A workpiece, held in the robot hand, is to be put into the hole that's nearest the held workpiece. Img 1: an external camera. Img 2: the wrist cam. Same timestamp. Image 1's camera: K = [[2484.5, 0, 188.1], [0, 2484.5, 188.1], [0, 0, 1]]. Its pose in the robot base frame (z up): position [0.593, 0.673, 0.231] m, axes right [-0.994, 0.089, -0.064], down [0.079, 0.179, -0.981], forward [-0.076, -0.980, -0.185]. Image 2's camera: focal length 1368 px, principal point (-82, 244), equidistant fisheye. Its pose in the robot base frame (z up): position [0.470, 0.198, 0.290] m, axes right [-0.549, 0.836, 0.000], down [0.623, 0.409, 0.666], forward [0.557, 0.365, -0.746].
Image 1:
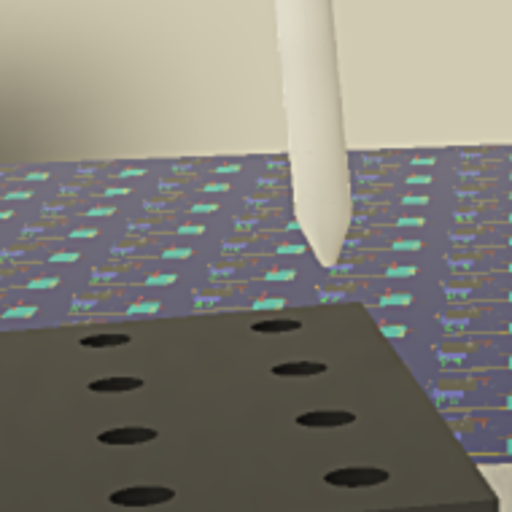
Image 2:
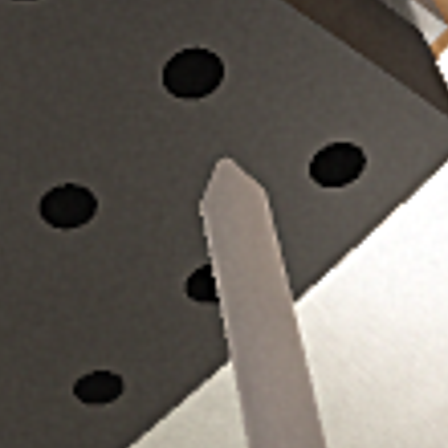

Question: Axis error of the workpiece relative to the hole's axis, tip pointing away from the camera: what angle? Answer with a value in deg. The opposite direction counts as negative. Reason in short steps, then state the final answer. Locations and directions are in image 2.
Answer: If it were straight, the workpiece would be seen about 40° from end-on
It's seen about 43° from end-on
Its rear end leans 43 - 40 = 3° further from the camera, so its tip points nearer to the camera
Answer: -3

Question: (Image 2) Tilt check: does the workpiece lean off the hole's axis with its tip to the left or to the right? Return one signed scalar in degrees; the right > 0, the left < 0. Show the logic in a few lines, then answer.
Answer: Tip at (224, 163)
30 mm back along its center line: (261, 327)
If it were straight, that would be at (265, 319)
The difference has a component of 5.4 px to the left
At about 8.24 px/mm, that's 5.4 / 8.24 = 0.7 mm
Its rear end leans asin(0.7 / 30) = 1° that way, so its tip points to the right
Answer: +1

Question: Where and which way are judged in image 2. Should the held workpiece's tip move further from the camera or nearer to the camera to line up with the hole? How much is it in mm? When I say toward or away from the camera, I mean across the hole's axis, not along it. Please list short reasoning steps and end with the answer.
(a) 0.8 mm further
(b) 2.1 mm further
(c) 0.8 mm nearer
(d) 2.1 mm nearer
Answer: Image 2: tip at (224, 163), hole at (193, 74)
Image 1: tip at (328, 264), hole at (325, 418)
Let g be the gap along the axis, d the offset away from image 2's camera, and s the offset to the right in image 2
s ≈ 0.9 mm
In image 2 it looks 12.9 mm out along the axis: 0.59 g + 0.81 d = 12.9
In image 1 it looks 24.1 mm out along the axis: 0.96 g - 0.24 d - 0.14 s = 24.1
Solving: g = 24.7 mm, d = -2.1 mm
Answer: b
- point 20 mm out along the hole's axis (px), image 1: (318, 296)
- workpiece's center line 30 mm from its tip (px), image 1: (310, 77)
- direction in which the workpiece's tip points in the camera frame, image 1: [0.10, 0.97, 0.21]
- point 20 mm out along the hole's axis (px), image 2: (215, 155)
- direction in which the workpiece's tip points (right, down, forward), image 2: [0.01, -0.70, 0.71]
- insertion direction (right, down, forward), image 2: [0.00, -0.67, 0.75]
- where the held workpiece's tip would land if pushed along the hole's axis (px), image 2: (196, 61)
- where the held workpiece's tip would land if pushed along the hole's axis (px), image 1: (337, 415)

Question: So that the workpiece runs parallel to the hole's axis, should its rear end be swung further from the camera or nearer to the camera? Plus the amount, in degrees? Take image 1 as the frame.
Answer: further, 2 deg
